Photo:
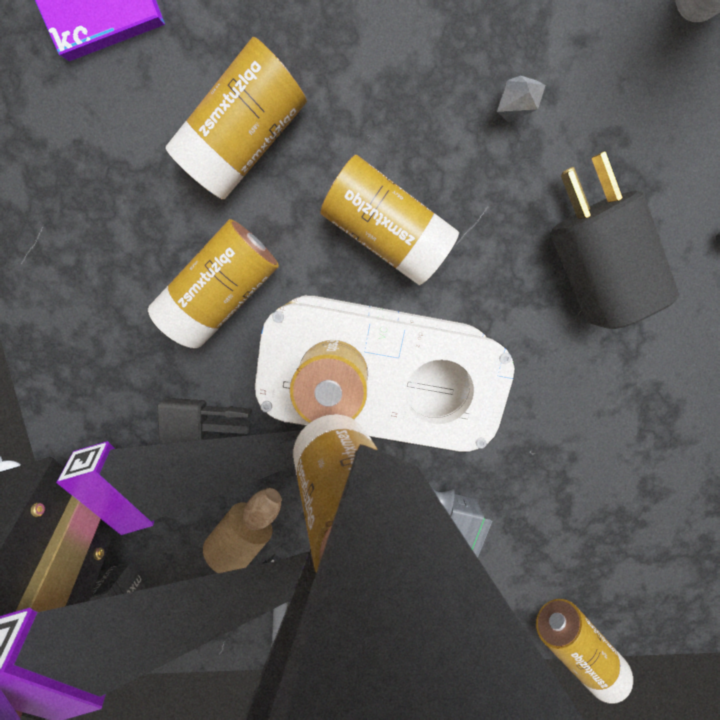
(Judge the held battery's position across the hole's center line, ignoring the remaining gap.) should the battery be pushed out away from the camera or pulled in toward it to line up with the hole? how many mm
pulled in toward the camera, 6 mm
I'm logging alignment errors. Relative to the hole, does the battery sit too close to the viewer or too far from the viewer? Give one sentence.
It sits too far from the viewer.
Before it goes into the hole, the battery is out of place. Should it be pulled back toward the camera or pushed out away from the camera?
Pulled back
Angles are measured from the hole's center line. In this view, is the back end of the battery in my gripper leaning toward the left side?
No
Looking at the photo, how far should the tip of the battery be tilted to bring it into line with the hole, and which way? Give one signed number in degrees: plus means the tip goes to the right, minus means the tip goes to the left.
15°
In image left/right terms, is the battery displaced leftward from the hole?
Yes
